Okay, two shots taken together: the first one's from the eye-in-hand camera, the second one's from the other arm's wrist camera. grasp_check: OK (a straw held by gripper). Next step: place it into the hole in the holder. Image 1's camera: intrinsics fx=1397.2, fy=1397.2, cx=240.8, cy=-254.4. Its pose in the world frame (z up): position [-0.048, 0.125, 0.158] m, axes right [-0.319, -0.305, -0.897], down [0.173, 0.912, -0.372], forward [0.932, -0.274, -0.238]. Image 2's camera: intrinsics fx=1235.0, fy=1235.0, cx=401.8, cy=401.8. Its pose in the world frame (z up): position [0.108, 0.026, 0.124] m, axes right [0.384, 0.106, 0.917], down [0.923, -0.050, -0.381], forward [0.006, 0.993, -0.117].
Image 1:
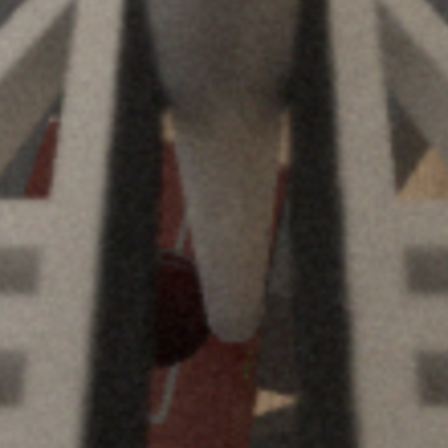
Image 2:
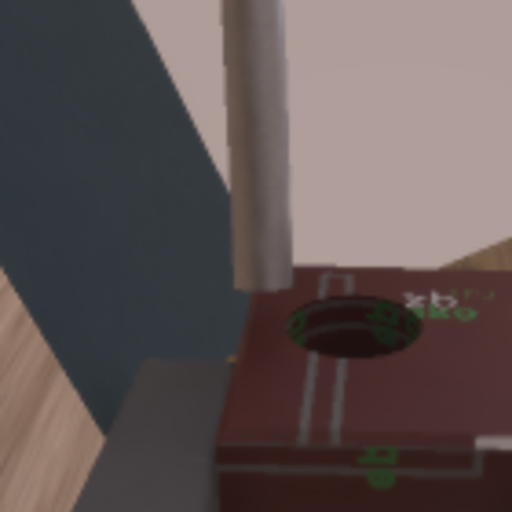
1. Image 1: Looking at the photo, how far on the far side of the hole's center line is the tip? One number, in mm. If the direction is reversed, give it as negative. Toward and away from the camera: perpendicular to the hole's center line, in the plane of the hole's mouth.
-2
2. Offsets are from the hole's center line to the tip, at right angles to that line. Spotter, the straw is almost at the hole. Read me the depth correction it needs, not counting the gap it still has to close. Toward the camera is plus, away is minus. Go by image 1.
-2 mm
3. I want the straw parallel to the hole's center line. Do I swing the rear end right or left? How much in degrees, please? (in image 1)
Right, 2°
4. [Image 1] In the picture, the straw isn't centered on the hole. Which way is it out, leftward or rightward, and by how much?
Rightward, 8 mm
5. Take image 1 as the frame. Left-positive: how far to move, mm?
8 mm
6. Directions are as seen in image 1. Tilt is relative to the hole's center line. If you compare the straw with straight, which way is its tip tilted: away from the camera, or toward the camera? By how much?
Away from the camera, 17 degrees
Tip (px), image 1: (234, 313)
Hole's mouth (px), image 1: (155, 305)
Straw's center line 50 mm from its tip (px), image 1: (231, 230)
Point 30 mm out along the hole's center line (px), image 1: (149, 159)
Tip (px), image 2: (264, 286)
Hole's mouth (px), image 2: (354, 325)
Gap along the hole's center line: 4 mm
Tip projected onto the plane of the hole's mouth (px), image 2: (265, 320)
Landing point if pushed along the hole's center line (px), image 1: (233, 328)
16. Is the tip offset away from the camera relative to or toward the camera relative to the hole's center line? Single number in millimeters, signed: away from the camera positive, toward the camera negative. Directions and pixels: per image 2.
1
